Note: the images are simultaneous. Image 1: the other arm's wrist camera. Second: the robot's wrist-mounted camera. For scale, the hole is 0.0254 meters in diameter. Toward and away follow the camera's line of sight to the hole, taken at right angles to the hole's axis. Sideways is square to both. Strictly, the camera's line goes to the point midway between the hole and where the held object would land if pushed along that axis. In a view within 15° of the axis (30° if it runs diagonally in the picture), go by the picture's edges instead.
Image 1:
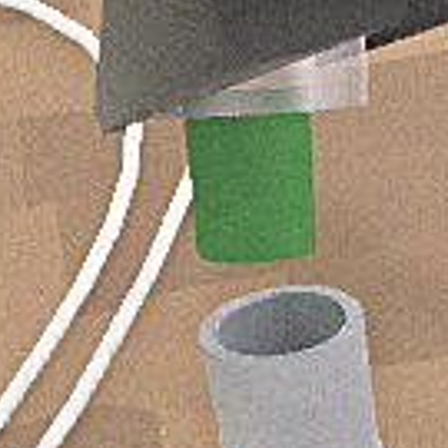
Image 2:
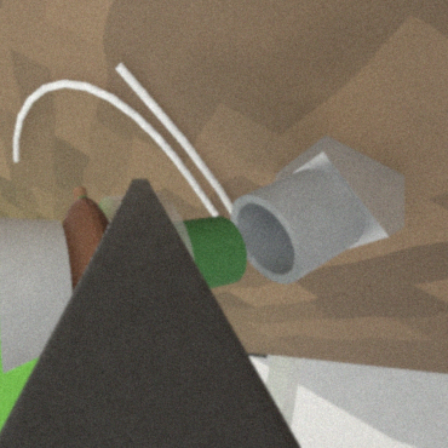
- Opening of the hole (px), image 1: (280, 322)
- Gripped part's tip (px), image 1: (257, 252)
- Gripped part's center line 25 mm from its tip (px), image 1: (246, 106)
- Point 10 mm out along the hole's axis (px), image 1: (272, 273)
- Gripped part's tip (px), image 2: (226, 248)
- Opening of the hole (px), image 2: (262, 238)
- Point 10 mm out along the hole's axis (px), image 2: (240, 250)
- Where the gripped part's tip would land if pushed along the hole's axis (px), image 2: (255, 233)
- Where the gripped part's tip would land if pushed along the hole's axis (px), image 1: (269, 318)
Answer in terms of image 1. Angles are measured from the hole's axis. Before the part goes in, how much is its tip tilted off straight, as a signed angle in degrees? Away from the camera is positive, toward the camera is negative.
-13°
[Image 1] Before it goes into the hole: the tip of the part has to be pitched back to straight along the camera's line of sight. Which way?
Away from the lens
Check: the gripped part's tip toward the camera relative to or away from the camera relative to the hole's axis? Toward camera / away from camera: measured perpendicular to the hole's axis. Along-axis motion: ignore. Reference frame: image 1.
Away
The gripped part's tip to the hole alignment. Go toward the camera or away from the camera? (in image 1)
Toward
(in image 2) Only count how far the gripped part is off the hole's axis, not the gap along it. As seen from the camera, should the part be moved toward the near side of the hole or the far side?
near
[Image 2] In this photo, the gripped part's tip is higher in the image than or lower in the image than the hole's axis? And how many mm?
Higher, 2.6 mm
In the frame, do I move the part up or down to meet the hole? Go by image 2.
down
